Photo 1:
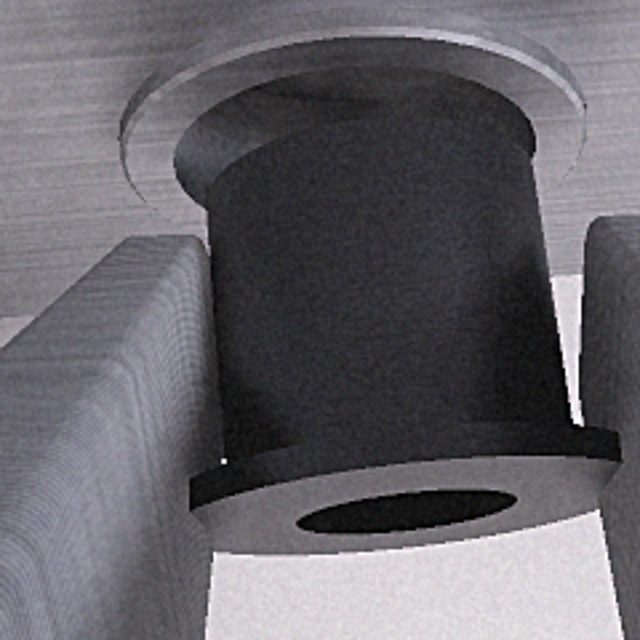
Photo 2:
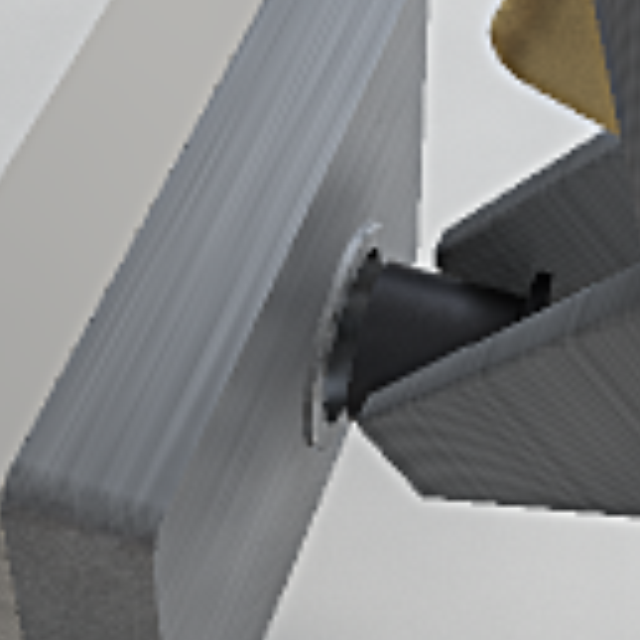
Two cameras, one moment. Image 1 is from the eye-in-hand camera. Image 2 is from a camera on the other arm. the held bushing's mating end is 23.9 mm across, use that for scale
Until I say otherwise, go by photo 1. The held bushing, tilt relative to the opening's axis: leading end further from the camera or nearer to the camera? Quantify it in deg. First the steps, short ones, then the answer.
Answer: If it were straight, the held bushing would be seen about 64° from end-on
It's seen about 66° from end-on
Its tail end leans 66 - 64 = 2° further from the camera, so its leading end points nearer to the camera
=> Nearer, 2°
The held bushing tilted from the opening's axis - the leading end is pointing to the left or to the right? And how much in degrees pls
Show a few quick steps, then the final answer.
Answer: Leading end at [370, 195]
20 mm back along its center line: [400, 462]
If it were straight, that would be at [389, 461]
The difference has a component of 11.4 px to the right
At about 14.64 px/mm, that's 11.4 / 14.64 = 0.8 mm
Its tail end leans asin(0.8 / 20) = 2° that way, so its leading end points to the left
=> Left, 2°
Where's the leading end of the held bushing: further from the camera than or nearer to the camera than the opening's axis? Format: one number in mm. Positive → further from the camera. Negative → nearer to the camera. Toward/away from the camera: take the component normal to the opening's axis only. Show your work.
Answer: Photo 1: leading end at [370, 195], opening at [355, 164]
Photo 2: leading end at [369, 339], opening at [353, 336]
Let g be the gap along the axis, d the offset away from photo 1's camera, and s the offset to the right in photo 1
s ≈ 0.9 mm
In photo 1 it looks 2.3 mm out along the axis: 0.89 g + 0.46 d = 2.3
In photo 2 it looks -0.2 mm across the axis (down is positive): 0.6 d - 0.8 s = -0.2
Solving: g = 2.1 mm, d = 0.9 mm
=> 0.9
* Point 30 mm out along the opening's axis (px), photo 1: [384, 574]
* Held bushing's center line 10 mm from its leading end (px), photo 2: [435, 358]
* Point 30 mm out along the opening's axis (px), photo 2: [553, 394]
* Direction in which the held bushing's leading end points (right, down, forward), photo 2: [-0.94, -0.21, 0.25]
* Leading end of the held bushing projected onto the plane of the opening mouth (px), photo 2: [355, 335]
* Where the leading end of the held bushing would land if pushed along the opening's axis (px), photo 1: [368, 168]
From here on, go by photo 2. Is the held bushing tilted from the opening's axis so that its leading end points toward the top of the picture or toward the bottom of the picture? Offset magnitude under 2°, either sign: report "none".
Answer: none
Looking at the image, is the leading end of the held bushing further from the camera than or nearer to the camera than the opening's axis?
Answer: Further
